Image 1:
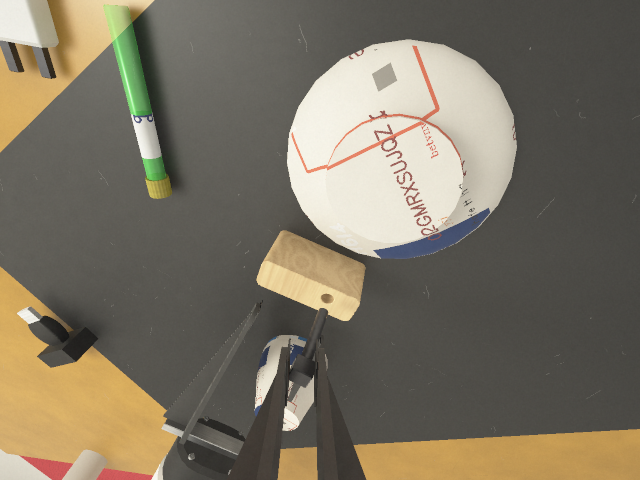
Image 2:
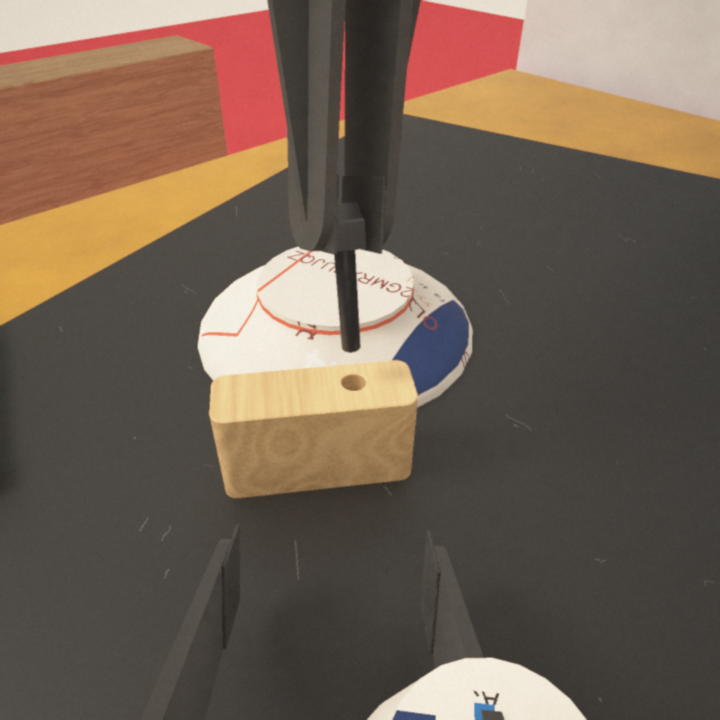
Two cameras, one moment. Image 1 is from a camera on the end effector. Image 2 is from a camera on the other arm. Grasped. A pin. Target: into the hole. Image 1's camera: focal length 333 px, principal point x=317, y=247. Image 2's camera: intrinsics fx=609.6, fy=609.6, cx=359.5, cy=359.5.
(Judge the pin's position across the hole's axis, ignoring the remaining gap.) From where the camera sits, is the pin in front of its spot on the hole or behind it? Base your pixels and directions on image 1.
in front

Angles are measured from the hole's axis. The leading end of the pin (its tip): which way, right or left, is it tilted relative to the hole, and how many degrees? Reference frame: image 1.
Right, 3°

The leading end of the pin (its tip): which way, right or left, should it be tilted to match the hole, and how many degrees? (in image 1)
Left, 3°
